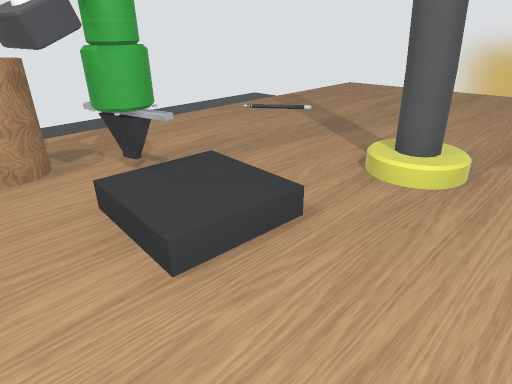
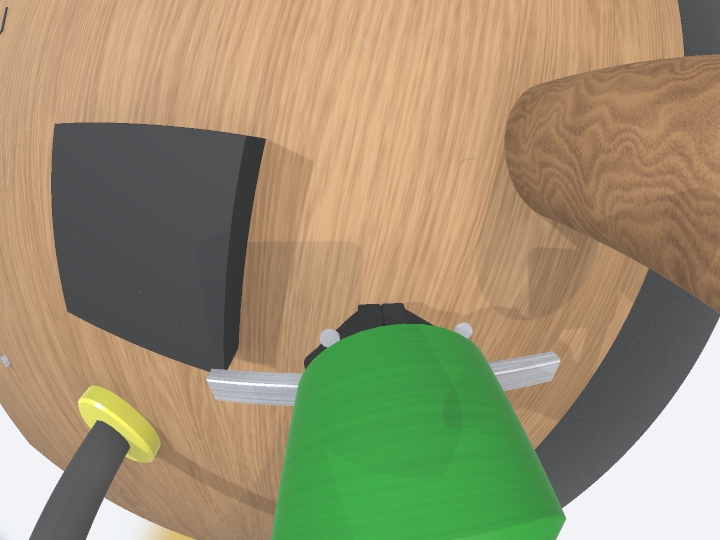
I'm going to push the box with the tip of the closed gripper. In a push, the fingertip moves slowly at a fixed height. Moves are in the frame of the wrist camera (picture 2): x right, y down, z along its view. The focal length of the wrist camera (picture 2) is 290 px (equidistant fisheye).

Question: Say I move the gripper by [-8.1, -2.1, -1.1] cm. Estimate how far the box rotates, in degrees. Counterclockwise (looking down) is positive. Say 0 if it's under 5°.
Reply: 0

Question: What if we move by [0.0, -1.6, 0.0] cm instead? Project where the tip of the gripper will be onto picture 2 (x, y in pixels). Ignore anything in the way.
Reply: [380, 272]
